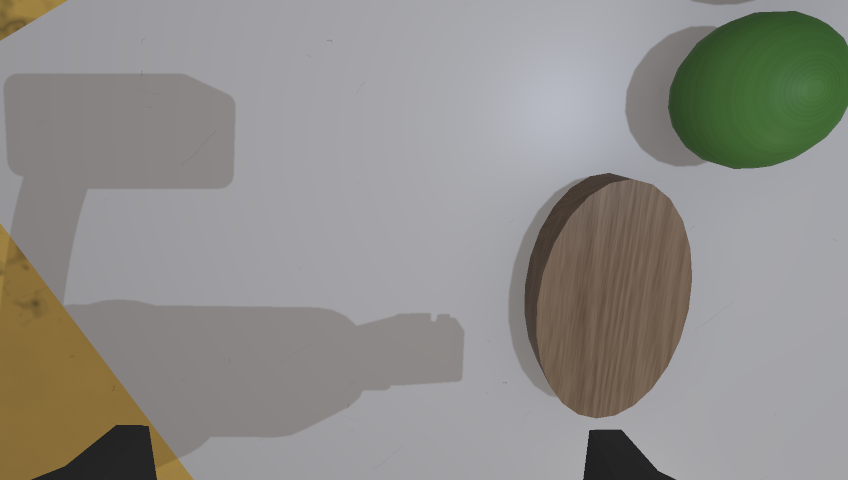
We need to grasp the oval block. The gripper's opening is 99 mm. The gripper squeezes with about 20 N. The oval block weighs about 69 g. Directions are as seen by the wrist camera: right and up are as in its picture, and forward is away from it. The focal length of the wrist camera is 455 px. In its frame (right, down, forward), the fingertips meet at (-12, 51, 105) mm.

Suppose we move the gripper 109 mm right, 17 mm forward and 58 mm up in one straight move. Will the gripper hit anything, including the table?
No
